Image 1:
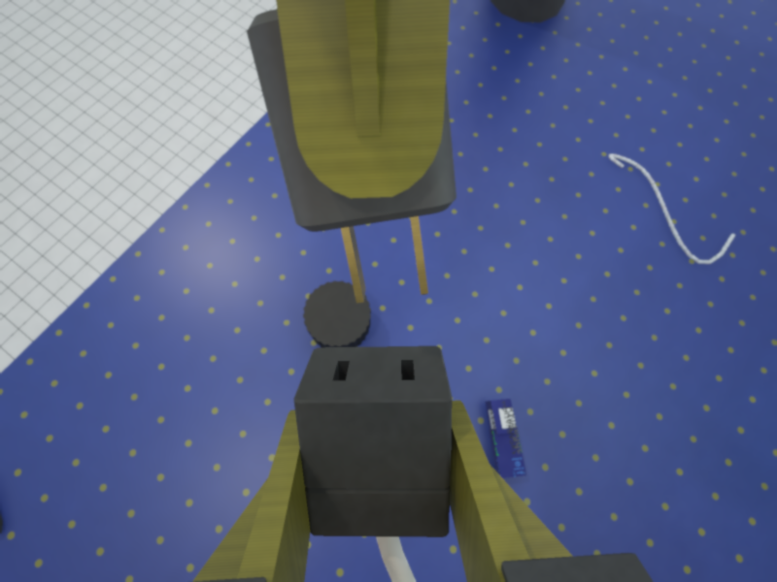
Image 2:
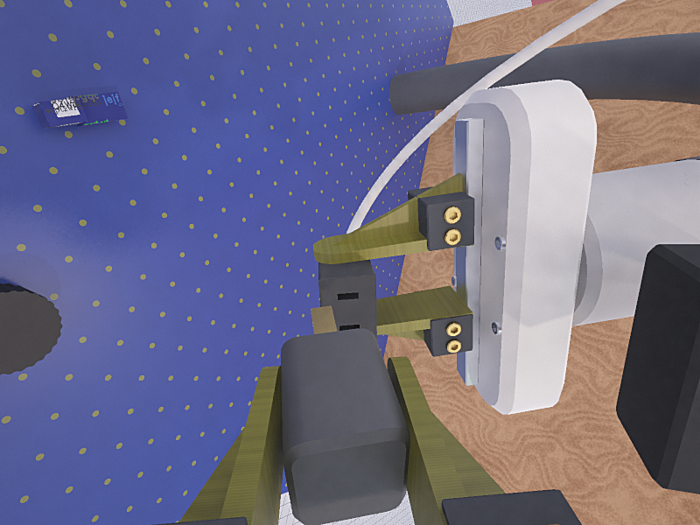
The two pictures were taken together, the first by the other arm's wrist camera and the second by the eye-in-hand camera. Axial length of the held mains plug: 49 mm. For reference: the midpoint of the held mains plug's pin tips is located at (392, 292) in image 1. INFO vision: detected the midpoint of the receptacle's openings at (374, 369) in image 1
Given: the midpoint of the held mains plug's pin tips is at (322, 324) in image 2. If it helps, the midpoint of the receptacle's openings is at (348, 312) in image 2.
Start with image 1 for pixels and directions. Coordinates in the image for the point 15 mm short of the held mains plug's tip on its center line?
(380, 222)

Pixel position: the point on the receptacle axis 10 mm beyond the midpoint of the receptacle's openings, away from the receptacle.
(372, 322)

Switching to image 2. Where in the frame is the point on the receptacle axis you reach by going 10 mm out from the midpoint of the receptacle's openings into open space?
(351, 328)

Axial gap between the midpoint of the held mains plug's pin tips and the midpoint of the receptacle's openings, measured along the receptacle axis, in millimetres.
12 mm

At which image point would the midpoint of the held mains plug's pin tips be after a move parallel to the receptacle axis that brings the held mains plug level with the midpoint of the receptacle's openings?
(322, 304)

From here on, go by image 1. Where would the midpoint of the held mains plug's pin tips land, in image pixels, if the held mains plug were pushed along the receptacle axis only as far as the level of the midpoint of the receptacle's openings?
(394, 346)

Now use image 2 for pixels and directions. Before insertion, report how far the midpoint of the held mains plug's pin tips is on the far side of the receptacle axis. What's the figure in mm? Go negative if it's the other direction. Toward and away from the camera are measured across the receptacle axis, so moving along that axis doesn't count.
-4

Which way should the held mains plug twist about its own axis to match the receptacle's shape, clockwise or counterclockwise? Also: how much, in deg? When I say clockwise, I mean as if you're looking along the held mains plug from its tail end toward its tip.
0 degrees

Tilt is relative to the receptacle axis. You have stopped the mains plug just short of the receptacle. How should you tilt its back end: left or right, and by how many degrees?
Left, 5°

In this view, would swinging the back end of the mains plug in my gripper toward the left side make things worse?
No

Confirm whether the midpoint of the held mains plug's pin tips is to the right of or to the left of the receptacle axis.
left

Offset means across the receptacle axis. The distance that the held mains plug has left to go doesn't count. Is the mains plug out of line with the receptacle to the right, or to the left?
left

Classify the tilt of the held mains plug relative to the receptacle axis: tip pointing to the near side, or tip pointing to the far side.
near side

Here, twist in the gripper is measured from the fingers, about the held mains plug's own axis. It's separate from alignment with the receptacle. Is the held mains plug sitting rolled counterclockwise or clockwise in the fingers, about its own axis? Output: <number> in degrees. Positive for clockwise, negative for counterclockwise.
0
